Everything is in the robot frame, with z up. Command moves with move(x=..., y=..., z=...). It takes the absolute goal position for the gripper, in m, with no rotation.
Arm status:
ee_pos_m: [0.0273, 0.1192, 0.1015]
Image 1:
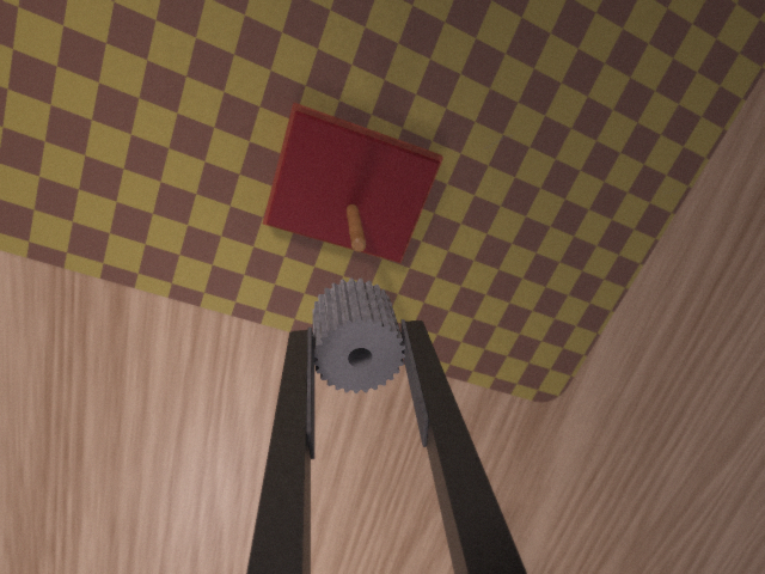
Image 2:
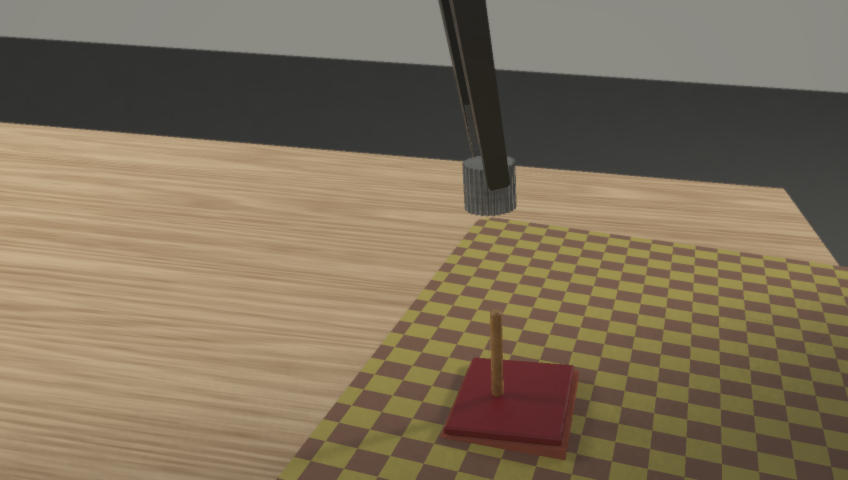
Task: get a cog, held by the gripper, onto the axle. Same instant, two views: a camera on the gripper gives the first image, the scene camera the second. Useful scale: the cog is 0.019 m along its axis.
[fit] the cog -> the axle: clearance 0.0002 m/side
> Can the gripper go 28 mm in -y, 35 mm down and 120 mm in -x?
move(x=-0.0927, y=0.0912, z=0.0665)
